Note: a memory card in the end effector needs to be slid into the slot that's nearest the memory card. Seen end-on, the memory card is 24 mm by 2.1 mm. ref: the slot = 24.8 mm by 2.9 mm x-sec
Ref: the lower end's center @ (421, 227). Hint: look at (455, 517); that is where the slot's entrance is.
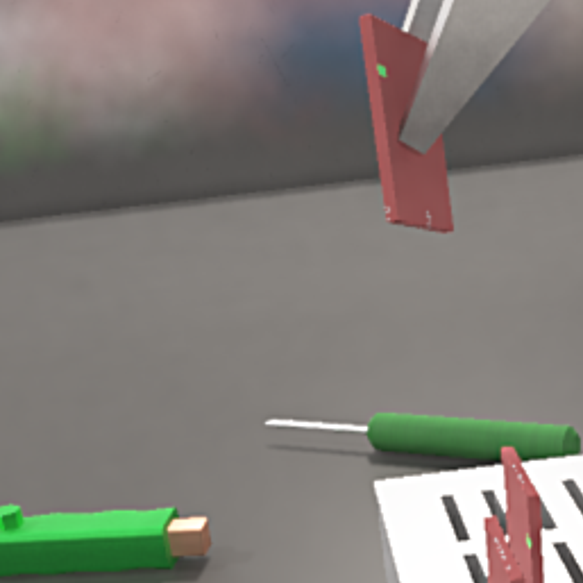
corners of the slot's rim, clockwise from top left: (438, 495), (453, 493), (472, 541), (456, 543)
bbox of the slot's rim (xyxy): [438, 493, 472, 543]
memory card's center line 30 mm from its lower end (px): (397, 43)
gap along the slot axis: 54.3 mm
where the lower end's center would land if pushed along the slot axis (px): (450, 521)
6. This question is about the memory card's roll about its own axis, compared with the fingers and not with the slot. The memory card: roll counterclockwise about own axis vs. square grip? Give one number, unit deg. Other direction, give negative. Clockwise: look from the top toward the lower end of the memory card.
-29
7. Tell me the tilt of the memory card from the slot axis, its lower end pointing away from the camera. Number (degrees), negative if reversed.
-18
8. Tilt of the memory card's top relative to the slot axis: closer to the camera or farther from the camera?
farther
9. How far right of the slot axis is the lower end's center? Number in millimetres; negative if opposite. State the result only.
-1.0
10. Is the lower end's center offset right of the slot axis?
no
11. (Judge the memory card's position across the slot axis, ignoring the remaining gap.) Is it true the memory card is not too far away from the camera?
Yes
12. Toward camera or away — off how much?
1.7 mm toward the camera.
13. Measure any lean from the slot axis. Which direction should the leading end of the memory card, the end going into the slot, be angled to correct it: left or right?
left
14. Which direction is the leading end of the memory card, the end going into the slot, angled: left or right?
right
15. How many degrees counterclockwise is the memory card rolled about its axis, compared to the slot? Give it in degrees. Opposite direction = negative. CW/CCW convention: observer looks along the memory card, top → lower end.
-29
